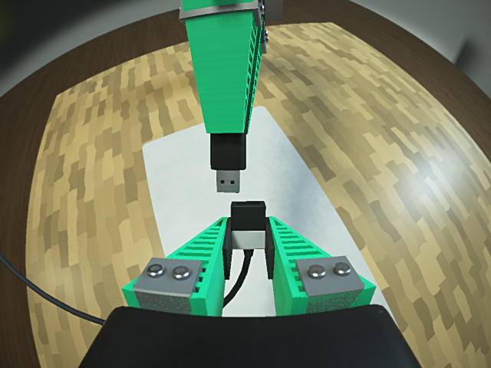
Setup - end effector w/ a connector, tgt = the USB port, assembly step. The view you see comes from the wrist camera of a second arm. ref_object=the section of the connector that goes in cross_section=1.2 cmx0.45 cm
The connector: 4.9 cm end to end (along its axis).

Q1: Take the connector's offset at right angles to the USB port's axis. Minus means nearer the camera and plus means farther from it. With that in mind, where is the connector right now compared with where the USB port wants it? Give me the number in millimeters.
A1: +7 mm

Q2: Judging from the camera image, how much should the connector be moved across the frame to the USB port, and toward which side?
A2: 10 mm toward the right
